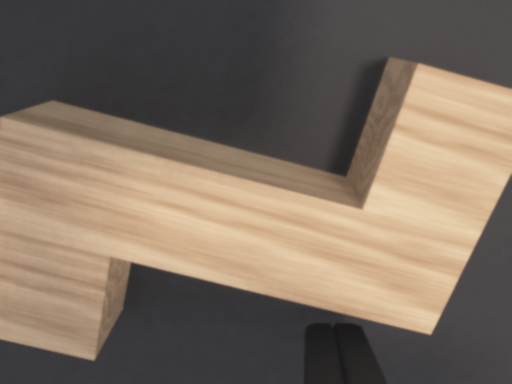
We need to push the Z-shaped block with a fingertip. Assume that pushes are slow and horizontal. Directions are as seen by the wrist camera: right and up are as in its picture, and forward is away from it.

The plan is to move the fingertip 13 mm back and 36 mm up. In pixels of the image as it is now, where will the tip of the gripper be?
(348, 137)

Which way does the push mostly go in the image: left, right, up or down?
up

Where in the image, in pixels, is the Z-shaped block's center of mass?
(236, 214)

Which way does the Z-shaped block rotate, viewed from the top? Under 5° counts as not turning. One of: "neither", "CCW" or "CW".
CCW

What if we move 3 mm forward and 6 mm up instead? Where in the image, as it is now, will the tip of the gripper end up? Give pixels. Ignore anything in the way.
(331, 299)

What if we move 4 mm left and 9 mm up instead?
(313, 286)

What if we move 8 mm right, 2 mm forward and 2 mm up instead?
(373, 322)
